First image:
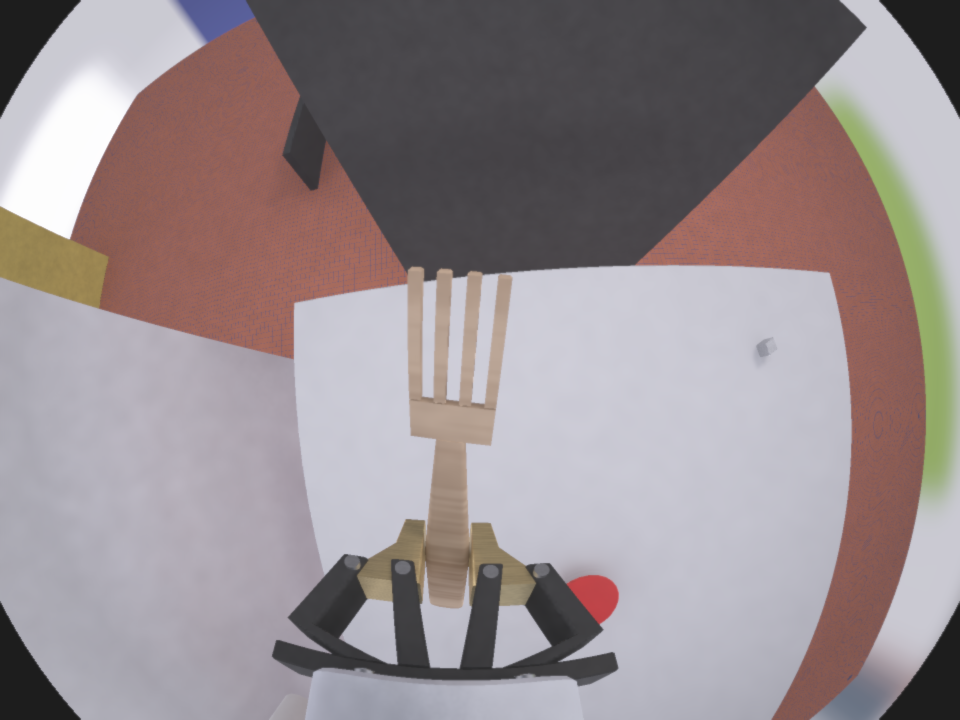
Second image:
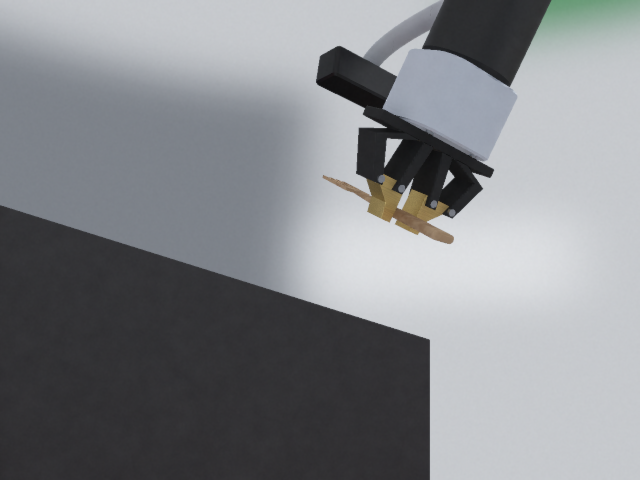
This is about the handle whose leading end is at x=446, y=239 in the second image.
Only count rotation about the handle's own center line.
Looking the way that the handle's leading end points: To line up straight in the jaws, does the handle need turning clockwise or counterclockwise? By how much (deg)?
counterclockwise, 6°

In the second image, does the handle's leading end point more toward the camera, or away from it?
toward
